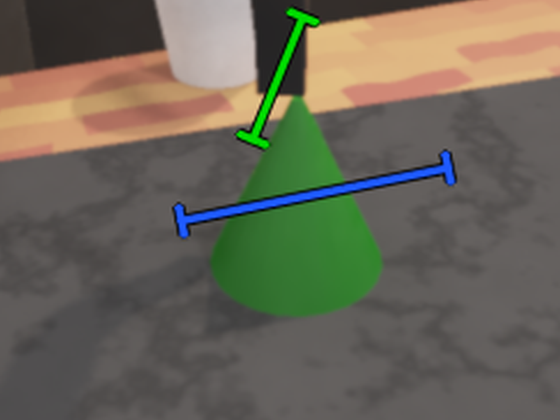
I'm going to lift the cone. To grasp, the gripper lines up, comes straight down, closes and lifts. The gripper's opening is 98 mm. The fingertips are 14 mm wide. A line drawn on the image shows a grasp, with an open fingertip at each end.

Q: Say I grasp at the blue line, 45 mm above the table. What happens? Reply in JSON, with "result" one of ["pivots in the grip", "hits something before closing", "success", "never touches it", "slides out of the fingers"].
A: {"result": "never touches it"}
